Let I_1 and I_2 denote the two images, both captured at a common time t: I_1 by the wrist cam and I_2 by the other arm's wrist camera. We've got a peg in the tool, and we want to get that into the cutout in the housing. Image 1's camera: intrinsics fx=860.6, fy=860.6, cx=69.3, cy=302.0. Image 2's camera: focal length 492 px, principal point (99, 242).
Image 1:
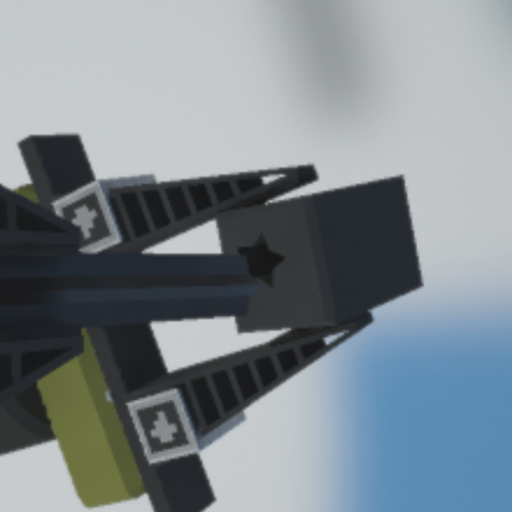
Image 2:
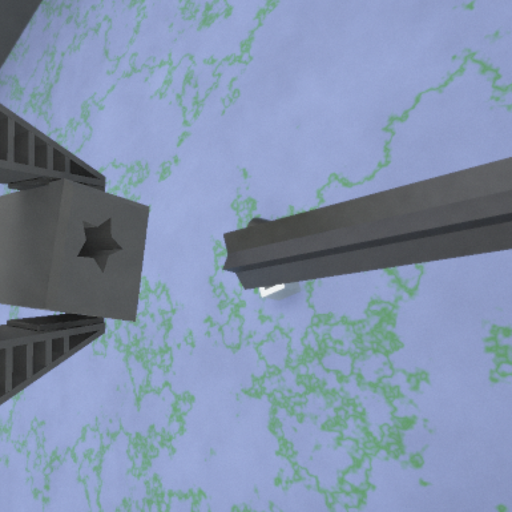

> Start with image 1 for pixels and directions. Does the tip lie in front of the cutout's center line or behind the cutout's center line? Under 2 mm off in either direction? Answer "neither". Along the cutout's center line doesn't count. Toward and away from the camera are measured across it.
In front
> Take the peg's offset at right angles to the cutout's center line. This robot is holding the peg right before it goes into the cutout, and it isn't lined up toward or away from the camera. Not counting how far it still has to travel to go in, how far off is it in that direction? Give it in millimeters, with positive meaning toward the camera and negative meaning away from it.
+12.5 mm
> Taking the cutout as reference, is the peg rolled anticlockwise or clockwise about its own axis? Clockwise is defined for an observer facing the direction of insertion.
Clockwise
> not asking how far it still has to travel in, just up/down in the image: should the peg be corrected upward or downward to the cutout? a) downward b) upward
b
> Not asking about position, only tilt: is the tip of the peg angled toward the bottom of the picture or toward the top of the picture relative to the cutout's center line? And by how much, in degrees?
9.2 degrees down
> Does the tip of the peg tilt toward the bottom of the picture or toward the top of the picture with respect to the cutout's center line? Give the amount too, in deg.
9.2 degrees down
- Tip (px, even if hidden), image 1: (239, 285)
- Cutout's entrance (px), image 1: (259, 261)
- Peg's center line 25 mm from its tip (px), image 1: (158, 287)
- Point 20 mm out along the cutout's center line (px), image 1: (210, 276)
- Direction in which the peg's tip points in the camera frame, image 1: [0.71, -0.03, 0.71]
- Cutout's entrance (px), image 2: (99, 243)
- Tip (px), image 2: (237, 258)
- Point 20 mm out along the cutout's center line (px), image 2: (160, 238)
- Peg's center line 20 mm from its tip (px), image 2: (336, 237)
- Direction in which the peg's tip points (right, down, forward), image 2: [-0.62, 0.20, 0.76]
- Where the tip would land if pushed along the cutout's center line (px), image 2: (140, 260)
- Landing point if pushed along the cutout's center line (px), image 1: (311, 261)
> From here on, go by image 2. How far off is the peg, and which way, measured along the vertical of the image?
4.6 mm toward the bottom
